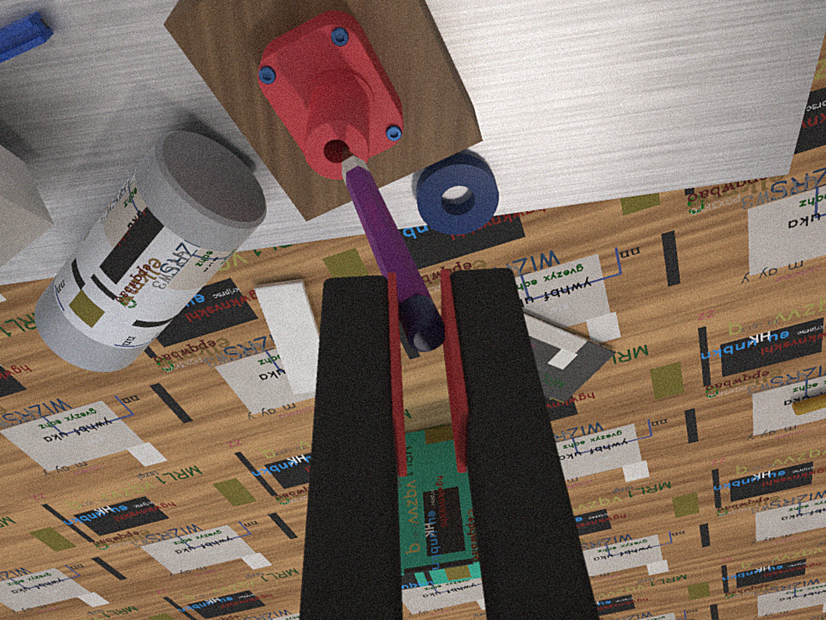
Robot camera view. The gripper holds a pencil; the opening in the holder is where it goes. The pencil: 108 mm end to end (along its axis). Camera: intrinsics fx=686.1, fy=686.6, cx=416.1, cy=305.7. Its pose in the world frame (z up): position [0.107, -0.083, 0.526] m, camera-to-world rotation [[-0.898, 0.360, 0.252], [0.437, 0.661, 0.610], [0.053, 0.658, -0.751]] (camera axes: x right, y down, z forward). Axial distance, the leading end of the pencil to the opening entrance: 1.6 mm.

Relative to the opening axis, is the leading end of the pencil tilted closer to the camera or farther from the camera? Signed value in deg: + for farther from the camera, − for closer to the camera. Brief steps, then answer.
Leading end at [344, 148]
50 mm back along its center line: [373, 214]
If it were straight, that would be at [339, 238]
The difference has a component of 24.0 px closer to the camera
At about 3.1 px/mm, that's 24.0 / 3.1 = 7.7 mm
Its rear end leans asin(7.7 / 50) = 9° that way, so its leading end points farther from the camera
=> 9

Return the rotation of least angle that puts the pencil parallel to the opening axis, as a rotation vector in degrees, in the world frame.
[-2, 13, 0]

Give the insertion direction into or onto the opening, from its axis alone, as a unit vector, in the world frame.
[0.00, 0.00, -1.00]

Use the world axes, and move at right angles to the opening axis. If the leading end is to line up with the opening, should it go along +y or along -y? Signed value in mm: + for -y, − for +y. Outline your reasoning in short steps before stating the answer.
Move right ≈ -2.5 mm, along [-0.84, 0.55, 0.00]
Move farther from the camera ≈ 2.2 mm, along [0.55, 0.84, 0.00]
y: -2.5 × 0.55 + 2.2 × 0.84 = 0.5 mm
=> -0.5

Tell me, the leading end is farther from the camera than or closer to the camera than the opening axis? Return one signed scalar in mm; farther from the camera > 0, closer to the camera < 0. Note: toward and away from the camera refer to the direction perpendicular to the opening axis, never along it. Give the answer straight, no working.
-2.2

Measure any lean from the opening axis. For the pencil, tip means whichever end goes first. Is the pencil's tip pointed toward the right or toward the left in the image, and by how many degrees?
Toward the left, 10°

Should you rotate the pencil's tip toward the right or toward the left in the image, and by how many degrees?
Toward the right, 10°
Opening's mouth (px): [336, 151]
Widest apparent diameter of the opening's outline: 27 px
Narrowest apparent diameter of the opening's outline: 24 px
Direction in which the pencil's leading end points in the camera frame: [-0.24, -0.53, 0.81]
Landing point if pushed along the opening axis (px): [344, 146]
